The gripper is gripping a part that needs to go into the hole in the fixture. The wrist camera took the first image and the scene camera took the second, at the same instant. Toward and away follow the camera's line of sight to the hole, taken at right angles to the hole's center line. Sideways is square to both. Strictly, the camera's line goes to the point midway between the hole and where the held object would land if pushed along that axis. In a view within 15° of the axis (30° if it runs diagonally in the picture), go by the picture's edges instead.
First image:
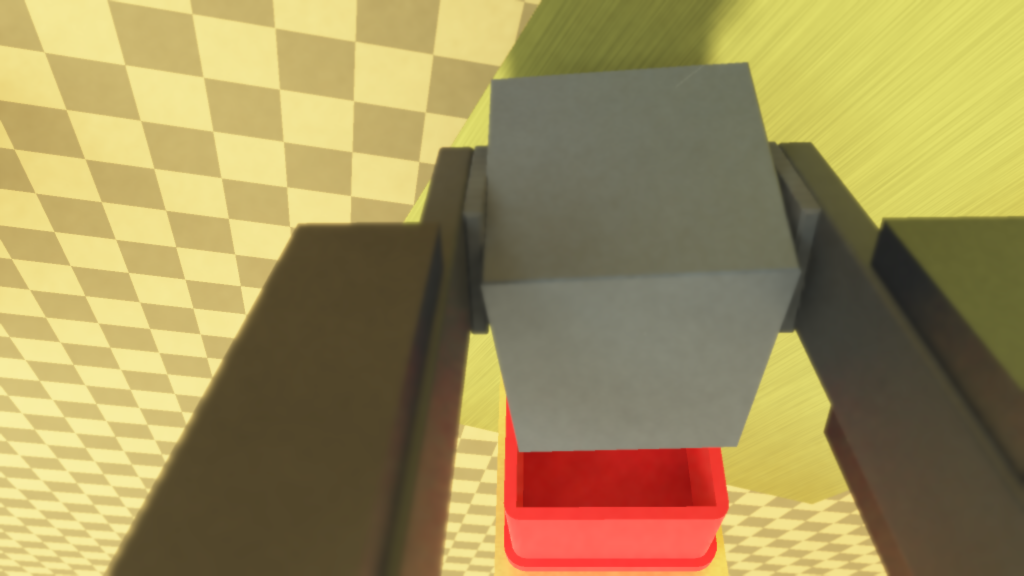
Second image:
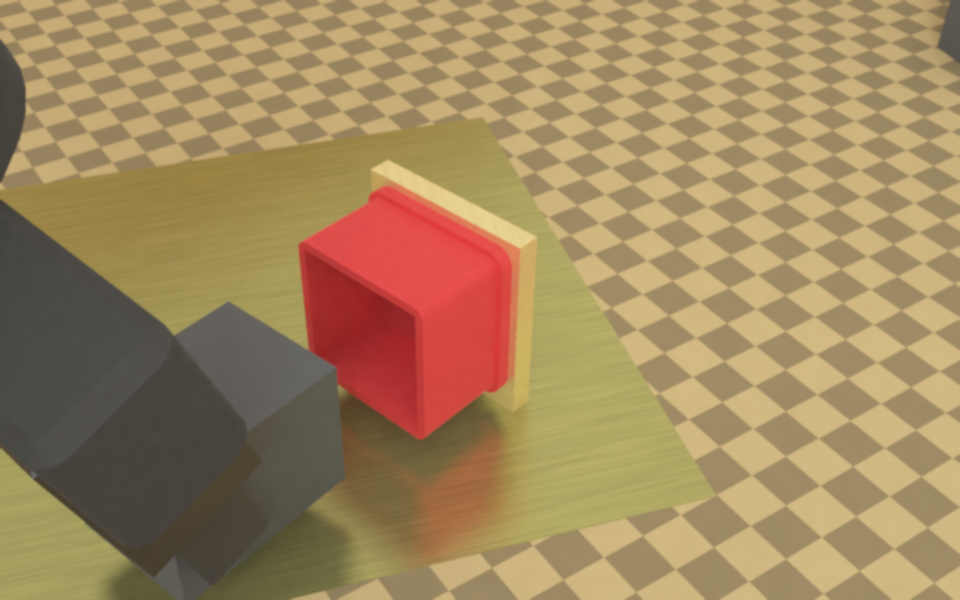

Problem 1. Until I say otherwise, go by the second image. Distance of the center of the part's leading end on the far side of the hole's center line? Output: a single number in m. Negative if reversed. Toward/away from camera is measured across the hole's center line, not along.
0.001

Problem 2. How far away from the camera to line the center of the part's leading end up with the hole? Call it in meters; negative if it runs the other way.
-0.001

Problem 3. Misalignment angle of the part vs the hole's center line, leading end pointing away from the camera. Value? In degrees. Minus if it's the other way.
1
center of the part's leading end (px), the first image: (619, 356)
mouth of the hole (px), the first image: (609, 415)
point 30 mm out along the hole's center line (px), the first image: (616, 347)
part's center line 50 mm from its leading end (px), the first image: (626, 180)
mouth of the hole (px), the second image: (361, 341)
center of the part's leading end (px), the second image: (288, 389)
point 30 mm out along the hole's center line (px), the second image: (277, 398)
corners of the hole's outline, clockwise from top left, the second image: (304, 249), (415, 316), (418, 432), (315, 363)
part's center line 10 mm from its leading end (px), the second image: (259, 410)
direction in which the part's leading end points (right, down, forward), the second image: [0.64, -0.48, 0.60]
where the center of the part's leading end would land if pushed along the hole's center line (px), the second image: (359, 341)
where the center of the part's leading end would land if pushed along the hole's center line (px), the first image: (613, 413)

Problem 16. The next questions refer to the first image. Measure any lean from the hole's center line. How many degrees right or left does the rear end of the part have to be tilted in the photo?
2° right.

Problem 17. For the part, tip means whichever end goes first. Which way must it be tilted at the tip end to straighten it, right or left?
left
